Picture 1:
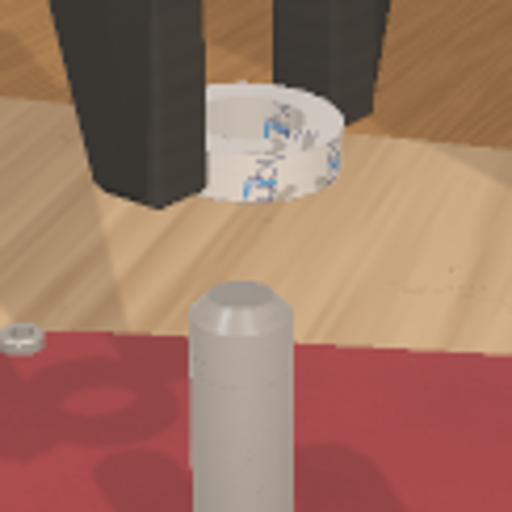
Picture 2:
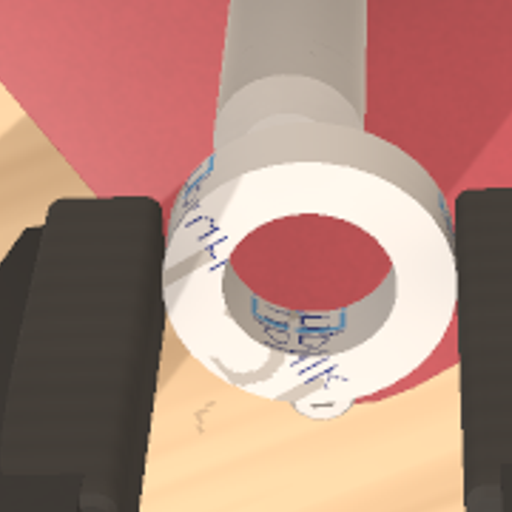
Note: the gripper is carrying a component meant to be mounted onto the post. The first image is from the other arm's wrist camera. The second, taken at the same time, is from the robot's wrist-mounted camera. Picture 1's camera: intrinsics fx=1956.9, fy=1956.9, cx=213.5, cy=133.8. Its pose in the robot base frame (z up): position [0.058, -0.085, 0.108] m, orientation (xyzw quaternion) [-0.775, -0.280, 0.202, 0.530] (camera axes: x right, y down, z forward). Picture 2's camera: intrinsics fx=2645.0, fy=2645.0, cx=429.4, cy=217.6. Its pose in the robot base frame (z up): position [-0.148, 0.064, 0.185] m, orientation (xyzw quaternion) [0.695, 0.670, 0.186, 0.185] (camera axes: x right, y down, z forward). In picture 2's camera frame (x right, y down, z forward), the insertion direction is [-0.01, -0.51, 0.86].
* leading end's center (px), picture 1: (246, 164)
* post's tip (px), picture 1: (240, 294)
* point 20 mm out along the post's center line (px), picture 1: (238, 109)
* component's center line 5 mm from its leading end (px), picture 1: (248, 118)
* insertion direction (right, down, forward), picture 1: [0.02, 0.93, 0.36]
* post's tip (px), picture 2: (287, 155)
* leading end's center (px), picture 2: (311, 242)
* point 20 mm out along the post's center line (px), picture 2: (277, 307)
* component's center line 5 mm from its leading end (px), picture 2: (309, 286)
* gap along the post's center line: 13 mm
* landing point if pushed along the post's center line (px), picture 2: (316, 144)
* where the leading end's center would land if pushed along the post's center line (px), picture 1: (247, 285)

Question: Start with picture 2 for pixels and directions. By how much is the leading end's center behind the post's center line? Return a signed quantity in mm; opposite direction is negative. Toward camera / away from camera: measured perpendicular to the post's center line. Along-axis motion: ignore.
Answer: -1

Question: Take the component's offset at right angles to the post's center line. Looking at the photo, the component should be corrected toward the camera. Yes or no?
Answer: No

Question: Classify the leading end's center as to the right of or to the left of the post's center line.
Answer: right

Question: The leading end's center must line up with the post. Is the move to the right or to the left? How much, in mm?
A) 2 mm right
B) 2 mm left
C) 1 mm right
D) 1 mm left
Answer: B

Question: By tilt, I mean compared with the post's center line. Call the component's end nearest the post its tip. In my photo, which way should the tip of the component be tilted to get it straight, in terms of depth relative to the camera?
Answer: Away from the camera

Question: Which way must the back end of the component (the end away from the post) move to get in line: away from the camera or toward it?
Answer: Toward it

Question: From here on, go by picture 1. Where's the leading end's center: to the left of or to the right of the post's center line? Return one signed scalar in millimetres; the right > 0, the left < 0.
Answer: +1

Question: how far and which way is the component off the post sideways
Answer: 1 mm right
